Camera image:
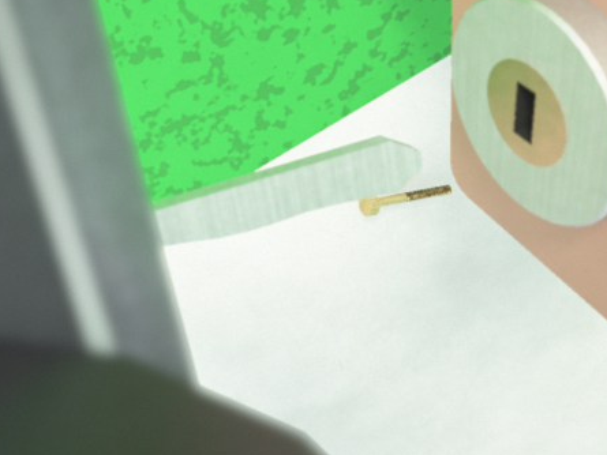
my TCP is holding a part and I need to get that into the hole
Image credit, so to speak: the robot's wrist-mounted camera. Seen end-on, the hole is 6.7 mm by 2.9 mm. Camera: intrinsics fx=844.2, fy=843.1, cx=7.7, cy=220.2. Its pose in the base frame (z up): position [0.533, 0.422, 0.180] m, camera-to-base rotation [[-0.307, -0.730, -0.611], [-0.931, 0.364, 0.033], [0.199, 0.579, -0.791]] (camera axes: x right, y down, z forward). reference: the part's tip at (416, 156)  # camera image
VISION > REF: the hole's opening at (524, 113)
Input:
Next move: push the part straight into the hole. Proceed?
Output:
No. Tilt the part's back end 5 degrees toward the bottom of the picture and 2 degrees to the near side, pivoting on its tip. Turn it 16 degrees clockwise, as seen from its back end. Then guide it straight in.
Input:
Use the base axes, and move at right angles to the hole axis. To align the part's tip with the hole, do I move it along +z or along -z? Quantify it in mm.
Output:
-z, 0.2 mm
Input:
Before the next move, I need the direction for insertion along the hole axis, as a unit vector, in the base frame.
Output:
[0.00, -1.00, 0.00]
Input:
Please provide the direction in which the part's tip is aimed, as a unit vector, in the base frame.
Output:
[-0.03, -1.00, 0.09]
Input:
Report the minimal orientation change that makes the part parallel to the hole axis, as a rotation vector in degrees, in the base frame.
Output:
[5, 0, 2]
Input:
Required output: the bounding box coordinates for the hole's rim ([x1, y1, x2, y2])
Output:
[513, 80, 536, 145]
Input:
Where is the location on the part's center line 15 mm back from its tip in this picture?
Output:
(276, 197)
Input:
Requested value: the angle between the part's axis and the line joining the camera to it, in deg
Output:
69 degrees
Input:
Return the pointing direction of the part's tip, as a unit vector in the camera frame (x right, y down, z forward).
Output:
[0.95, -0.29, -0.08]
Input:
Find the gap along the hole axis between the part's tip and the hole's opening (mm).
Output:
12.1 mm
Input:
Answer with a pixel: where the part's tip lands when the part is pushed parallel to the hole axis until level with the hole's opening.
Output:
(526, 113)
